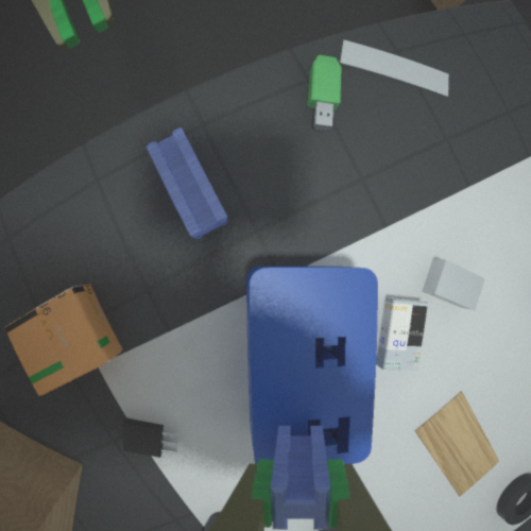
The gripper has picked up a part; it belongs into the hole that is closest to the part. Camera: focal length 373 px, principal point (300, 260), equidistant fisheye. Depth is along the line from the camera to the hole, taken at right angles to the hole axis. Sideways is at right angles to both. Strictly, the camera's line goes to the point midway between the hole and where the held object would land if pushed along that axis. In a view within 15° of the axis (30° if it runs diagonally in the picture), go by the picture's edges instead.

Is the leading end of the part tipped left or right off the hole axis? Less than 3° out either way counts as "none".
right
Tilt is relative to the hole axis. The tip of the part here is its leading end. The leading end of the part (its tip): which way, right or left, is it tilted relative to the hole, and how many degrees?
Right, 9°
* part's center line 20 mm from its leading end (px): (300, 468)
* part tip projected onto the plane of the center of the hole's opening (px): (299, 441)
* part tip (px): (300, 443)
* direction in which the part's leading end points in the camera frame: [0.00, 0.00, 1.00]
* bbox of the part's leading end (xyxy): [282, 427, 319, 458]
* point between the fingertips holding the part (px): (300, 472)
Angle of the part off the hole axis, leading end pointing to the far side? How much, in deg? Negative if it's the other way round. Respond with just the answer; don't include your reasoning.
4
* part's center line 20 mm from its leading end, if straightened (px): (310, 467)
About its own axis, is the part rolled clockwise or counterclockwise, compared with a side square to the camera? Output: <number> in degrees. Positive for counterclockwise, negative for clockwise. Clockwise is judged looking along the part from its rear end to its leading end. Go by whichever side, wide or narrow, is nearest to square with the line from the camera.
0
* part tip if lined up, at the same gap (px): (329, 438)
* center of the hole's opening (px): (329, 437)
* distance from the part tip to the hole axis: 12 mm
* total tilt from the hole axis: 10°
